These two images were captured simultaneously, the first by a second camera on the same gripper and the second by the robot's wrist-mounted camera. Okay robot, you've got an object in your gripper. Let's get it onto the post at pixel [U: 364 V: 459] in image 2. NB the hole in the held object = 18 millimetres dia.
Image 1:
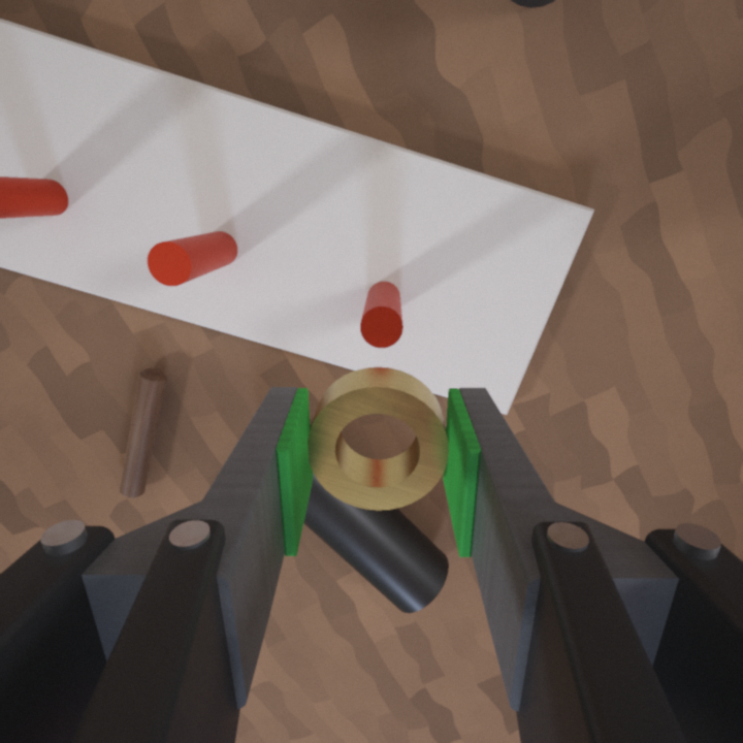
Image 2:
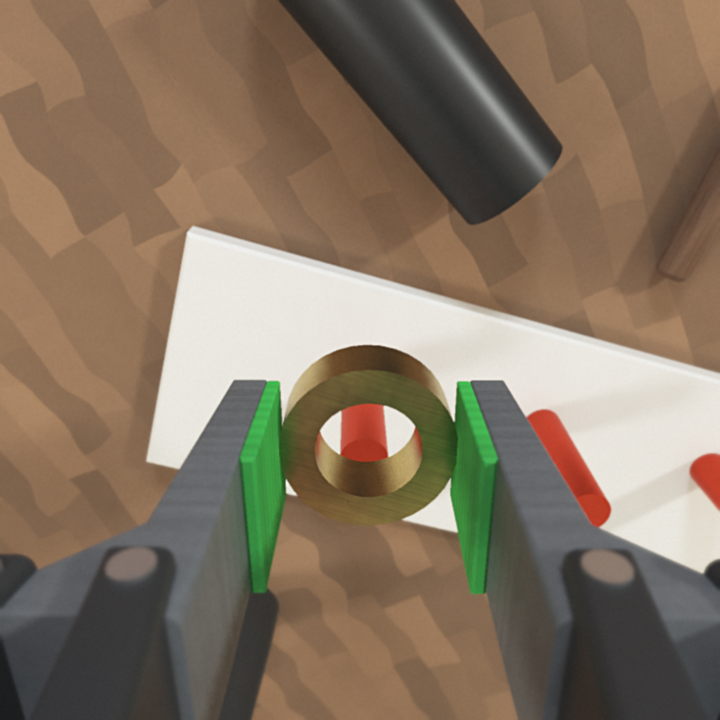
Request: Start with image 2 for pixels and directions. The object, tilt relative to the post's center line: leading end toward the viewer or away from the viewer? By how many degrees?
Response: 2° away

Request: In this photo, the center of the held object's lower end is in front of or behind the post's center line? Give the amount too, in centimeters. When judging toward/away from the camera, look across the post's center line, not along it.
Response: 1.95 cm in front

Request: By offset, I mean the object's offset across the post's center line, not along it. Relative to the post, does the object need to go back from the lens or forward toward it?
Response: Back from the lens, 19.5 mm.
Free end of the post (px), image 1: (381, 327)
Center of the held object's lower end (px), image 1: (378, 426)
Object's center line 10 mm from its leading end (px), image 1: (377, 448)
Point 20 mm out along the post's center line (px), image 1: (379, 351)
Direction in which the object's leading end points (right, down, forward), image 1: [0.04, -0.37, 0.93]
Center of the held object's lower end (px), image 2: (367, 419)
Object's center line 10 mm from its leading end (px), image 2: (368, 447)
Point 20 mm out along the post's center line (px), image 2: (366, 519)
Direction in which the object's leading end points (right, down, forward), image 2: [-0.01, -0.39, 0.92]
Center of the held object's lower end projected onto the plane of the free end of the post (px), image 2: (365, 380)
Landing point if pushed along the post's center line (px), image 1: (380, 400)
